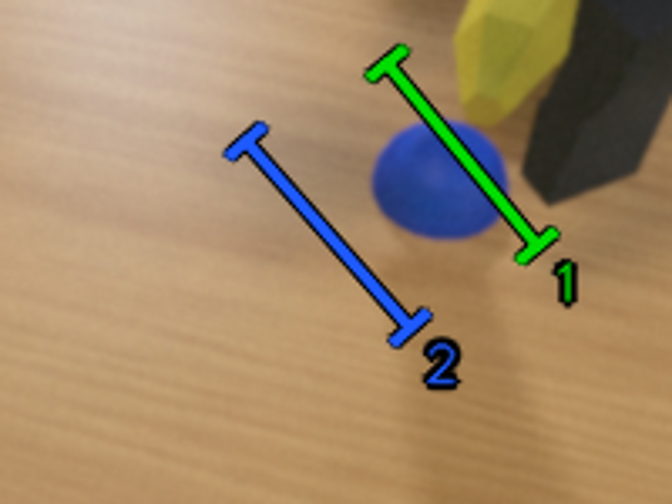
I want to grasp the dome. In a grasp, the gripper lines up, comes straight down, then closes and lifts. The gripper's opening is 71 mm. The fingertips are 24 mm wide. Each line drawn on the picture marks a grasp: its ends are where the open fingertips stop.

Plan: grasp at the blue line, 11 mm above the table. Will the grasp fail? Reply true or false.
true
